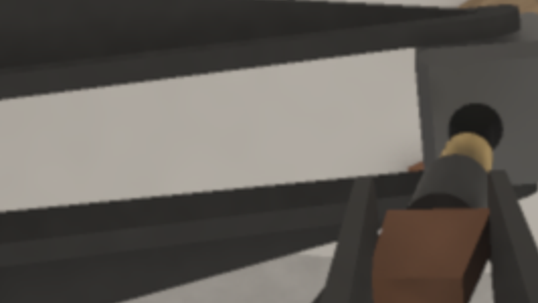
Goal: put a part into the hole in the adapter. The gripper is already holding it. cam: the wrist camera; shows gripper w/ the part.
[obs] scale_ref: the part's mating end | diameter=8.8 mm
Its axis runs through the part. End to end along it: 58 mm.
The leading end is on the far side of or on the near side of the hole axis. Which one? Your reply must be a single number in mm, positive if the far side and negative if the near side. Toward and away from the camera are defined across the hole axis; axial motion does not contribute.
1.8
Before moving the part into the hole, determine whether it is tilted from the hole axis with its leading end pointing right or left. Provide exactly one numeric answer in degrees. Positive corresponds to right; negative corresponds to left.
8
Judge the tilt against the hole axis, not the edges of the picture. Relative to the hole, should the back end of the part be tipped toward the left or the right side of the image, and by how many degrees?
Toward the right side, 8 degrees
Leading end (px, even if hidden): [467, 157]
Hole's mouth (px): [475, 130]
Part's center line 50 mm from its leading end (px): [425, 269]
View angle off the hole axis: 15°
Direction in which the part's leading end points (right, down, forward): [0.11, -0.36, 0.93]
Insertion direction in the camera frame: [-0.04, -0.36, 0.93]
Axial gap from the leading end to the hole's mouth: 10.4 mm
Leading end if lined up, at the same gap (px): [478, 145]
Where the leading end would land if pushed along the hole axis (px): [465, 141]
